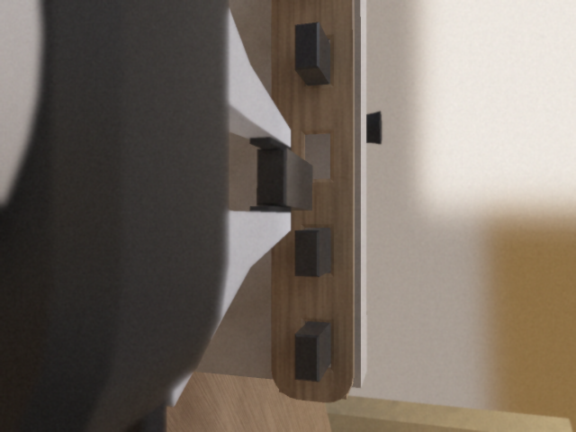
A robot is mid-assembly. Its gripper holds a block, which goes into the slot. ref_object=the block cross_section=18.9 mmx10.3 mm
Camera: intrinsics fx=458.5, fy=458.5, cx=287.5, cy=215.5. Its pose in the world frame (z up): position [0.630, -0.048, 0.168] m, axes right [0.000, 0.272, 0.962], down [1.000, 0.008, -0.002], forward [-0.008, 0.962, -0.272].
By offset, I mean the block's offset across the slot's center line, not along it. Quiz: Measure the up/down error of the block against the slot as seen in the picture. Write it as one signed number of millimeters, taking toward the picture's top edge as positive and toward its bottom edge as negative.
-16 mm
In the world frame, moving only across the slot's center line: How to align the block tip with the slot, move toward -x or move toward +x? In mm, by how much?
16 mm -x
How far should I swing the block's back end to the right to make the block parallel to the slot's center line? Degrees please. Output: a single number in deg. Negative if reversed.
-1
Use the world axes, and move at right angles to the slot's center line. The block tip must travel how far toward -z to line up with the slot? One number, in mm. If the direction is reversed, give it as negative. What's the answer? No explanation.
-4
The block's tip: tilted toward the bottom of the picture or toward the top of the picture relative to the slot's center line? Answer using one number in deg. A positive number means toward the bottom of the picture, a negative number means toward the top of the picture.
+1
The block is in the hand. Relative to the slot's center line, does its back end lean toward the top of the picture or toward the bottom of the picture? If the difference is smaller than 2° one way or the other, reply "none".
none
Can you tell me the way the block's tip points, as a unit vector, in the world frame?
[0.02, 1.00, -0.02]
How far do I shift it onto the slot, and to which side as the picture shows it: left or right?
4 mm to the right
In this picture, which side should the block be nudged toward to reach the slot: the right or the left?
It should be nudged toward the right.
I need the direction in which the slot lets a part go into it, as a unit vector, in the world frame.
[0.00, 1.00, 0.00]
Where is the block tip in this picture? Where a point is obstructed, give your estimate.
x=300, y=188
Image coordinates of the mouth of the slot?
x=317, y=156
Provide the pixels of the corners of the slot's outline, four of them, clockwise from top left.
x=304, y=134, x=330, y=132, x=330, y=178, x=304, y=179
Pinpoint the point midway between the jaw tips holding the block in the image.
x=282, y=180
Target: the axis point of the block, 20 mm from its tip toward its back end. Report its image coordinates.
x=289, y=183
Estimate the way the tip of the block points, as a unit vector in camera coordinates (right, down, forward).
[0.25, 0.03, 0.97]
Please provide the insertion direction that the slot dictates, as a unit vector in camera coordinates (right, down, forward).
[0.27, 0.01, 0.96]
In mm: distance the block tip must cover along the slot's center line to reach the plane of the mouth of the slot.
Hard to tell from nearly end-on: probably 1 to 23 mm. A look from the side would settle it.
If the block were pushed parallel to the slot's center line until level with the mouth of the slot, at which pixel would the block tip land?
x=308, y=190
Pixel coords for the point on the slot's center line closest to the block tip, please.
x=309, y=151
